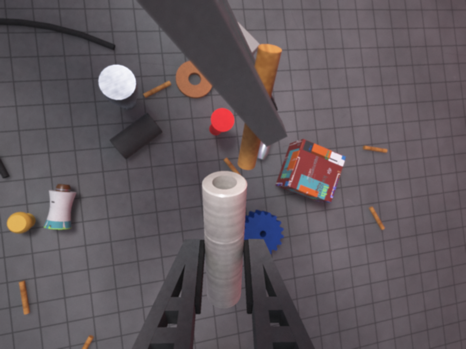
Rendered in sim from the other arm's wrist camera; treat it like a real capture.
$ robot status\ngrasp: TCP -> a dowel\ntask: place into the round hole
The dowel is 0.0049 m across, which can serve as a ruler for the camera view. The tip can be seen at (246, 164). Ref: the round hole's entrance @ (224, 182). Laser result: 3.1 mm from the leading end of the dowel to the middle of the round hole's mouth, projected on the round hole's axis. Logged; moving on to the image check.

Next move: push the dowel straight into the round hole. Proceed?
Not yet. Swing the dowel's tail end 6.2° left and 8.8° to the far side, pivoting on its tip. Move the dowel 5.7 mm left and 4.5 mm to the near side. Then guide it straight in.
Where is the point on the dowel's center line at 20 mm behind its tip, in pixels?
(260, 97)
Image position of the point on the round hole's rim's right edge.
(237, 182)
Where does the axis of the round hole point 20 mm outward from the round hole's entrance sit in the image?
(225, 110)
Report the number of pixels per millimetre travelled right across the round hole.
3.8
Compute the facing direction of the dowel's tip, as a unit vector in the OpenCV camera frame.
[-0.12, 0.74, 0.66]
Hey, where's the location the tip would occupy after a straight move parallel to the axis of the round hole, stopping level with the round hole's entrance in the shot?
(245, 173)
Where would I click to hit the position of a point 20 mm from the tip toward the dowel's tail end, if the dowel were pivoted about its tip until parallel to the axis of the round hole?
(250, 91)
